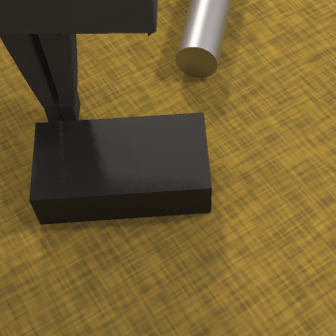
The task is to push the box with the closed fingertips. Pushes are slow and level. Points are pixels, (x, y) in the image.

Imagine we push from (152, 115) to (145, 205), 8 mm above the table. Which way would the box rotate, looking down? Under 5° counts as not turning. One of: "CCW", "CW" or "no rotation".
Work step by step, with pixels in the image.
In the image, it goes mostly down.
The center of mass is at (123, 167). Projected to the push's height, it's at (124, 173).
The push's line passes right of the center of mass.
Pushing down, right of the center of mass, turns it clockwise.
Answer: CW
